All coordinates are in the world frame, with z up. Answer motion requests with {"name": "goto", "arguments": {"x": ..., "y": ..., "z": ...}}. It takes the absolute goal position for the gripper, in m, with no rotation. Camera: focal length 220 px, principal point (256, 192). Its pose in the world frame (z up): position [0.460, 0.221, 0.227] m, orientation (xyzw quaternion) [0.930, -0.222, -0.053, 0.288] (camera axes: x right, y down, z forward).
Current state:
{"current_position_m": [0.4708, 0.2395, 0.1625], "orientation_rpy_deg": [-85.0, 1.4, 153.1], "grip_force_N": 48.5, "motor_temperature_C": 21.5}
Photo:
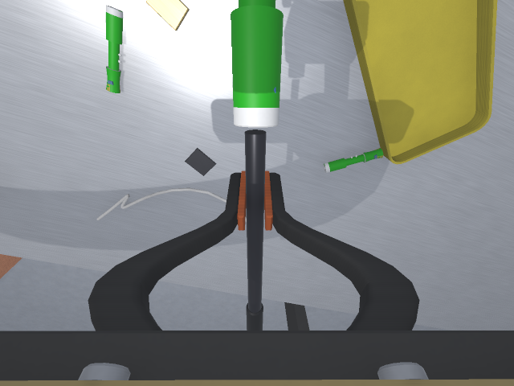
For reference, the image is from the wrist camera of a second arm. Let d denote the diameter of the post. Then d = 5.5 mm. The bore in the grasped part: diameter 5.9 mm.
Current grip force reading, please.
48.5 N
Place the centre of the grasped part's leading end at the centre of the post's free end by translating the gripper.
{"name": "goto", "arguments": {"x": 0.4699, "y": 0.2381, "z": 0.1628}}
